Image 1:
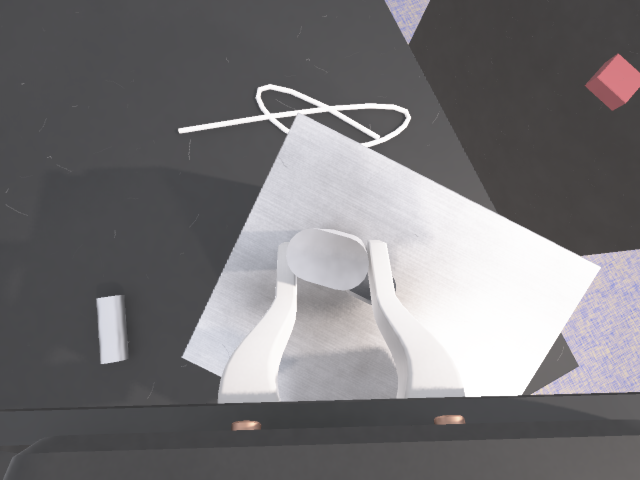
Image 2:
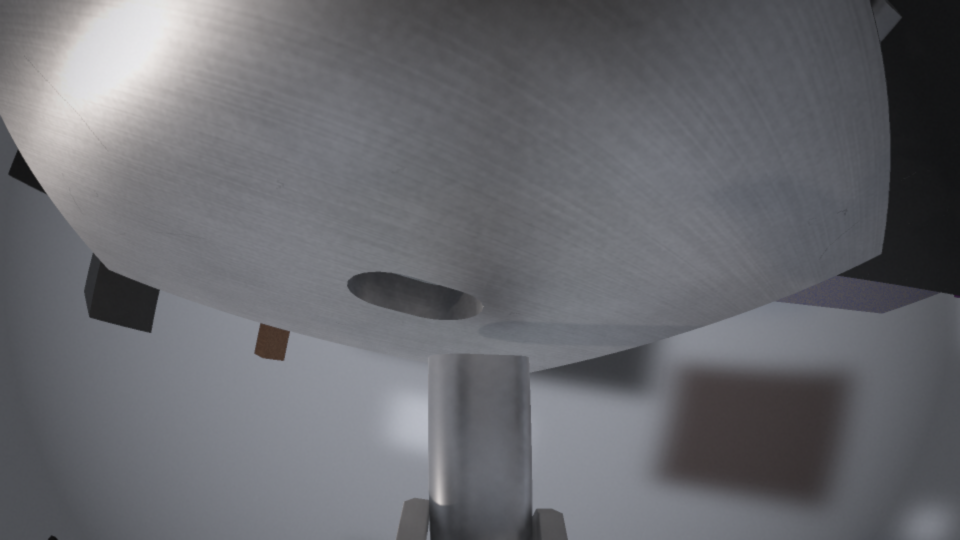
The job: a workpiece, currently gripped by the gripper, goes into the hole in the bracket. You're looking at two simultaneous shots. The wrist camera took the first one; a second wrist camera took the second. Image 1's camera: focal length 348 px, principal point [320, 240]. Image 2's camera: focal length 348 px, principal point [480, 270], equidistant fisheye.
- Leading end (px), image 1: [339, 248]
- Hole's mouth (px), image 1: [368, 283]
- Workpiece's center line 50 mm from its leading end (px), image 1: [327, 259]
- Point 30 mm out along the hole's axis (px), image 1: [378, 305]
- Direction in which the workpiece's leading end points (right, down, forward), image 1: [0.11, -0.03, 0.99]
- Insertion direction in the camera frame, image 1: [0.04, -0.11, 0.99]
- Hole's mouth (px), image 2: [415, 299]
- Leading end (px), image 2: [479, 358]
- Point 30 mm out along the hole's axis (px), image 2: [397, 492]
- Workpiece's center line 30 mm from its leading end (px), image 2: [481, 508]
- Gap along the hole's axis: 5.5 mm
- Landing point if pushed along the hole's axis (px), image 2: [481, 331]
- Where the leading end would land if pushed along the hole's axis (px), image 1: [338, 246]
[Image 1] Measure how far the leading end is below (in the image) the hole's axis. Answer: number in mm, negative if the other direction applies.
-14.9
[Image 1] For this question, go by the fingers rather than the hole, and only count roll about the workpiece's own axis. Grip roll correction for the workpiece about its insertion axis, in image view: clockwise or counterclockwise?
counterclockwise
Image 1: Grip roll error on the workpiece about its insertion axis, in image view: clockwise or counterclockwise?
clockwise
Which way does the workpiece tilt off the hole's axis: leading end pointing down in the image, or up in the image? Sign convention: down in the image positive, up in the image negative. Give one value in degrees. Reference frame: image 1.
5
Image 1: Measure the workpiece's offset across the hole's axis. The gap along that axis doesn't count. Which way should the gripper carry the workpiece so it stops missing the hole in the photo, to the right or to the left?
It should carry it to the right.
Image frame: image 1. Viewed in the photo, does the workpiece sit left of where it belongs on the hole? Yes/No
Yes
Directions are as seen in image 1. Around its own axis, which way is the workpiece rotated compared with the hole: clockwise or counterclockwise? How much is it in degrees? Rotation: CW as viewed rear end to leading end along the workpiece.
Counterclockwise, 12°
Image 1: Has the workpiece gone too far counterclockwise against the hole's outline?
Yes
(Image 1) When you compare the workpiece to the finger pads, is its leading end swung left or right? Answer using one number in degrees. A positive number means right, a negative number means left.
7
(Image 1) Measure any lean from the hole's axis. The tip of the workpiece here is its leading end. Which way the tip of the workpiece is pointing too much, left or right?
It points too much to the right.
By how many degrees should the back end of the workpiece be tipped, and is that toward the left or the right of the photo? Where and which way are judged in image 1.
4°, toward the right.
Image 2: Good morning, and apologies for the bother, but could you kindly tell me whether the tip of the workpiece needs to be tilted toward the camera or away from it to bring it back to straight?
Away
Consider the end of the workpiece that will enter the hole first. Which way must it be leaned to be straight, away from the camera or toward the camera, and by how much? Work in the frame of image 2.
Away from the camera, 5°
